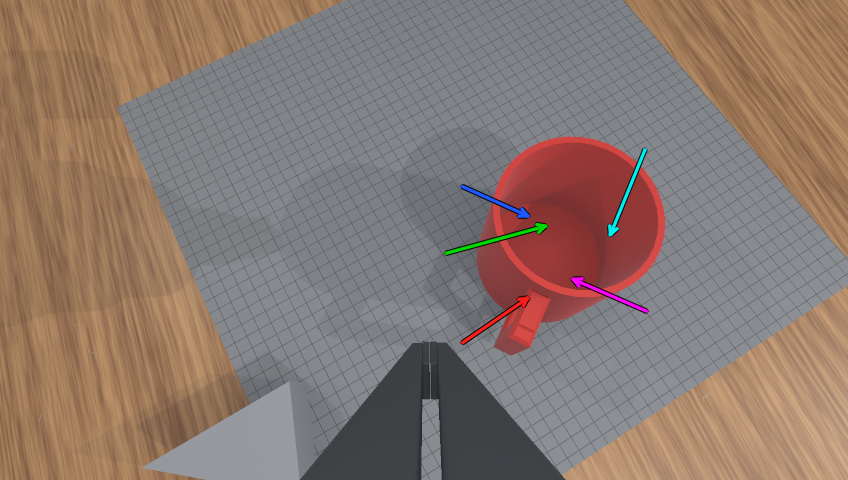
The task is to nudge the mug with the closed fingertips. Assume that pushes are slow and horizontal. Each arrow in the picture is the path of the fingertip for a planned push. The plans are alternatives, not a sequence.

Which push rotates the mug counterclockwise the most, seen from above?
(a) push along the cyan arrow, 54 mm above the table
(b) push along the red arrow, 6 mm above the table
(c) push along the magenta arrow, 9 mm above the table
(b)
